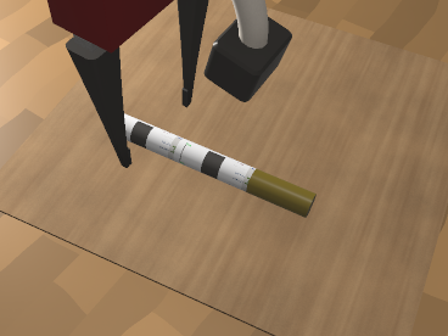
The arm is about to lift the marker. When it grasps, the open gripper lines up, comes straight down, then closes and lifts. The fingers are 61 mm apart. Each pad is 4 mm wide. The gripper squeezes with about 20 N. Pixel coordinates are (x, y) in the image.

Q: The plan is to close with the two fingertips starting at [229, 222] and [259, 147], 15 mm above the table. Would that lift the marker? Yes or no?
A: No
